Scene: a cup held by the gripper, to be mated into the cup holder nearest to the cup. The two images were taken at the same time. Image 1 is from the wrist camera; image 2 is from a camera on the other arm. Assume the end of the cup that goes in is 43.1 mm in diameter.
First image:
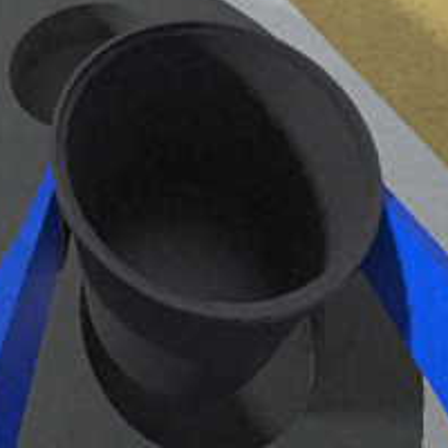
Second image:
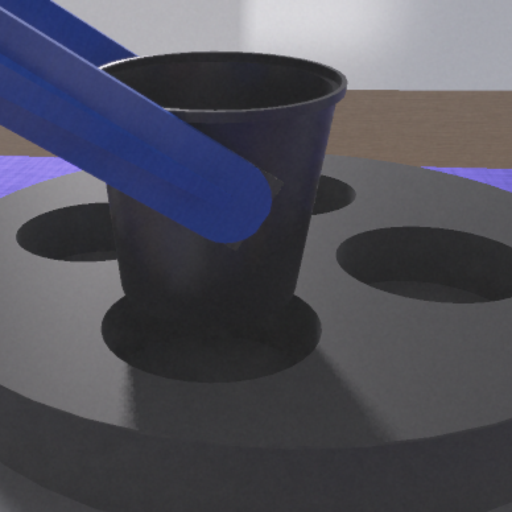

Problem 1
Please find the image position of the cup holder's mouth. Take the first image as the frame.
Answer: (200, 293)
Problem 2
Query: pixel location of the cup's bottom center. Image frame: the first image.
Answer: (185, 273)
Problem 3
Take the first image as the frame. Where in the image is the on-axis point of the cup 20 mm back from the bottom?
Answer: (195, 224)
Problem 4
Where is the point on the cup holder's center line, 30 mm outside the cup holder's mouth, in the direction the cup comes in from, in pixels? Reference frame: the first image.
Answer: (209, 224)
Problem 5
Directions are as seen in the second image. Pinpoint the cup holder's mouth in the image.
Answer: (209, 321)
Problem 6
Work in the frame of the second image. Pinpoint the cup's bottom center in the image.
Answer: (207, 279)
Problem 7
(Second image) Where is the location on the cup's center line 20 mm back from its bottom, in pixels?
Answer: (209, 204)
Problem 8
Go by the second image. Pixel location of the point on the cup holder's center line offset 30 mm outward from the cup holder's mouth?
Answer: (210, 207)
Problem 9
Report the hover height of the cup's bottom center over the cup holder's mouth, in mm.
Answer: 9.8
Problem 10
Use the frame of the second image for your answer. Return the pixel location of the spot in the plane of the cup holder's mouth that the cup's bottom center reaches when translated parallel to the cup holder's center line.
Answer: (207, 314)
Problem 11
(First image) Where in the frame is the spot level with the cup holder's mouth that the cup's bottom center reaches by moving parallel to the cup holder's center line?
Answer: (183, 294)
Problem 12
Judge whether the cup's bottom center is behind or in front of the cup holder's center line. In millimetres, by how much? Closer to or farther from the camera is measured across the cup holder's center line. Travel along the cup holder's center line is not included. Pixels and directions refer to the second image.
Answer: 3.8 mm behind
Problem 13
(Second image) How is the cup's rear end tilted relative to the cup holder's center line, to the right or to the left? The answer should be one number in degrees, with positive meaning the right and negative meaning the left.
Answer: 1
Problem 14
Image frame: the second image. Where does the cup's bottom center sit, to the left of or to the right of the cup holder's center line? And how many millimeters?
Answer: 0.6 mm left
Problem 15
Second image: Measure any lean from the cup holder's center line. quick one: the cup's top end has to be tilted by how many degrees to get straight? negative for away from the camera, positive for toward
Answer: -3°
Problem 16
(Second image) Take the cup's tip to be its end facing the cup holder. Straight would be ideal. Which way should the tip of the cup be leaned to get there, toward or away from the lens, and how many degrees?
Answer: Toward the lens, 3°
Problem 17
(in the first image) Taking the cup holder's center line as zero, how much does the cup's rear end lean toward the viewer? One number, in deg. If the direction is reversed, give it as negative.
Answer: -2
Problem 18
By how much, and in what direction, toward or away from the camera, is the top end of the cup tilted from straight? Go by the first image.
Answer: 2° away from the camera
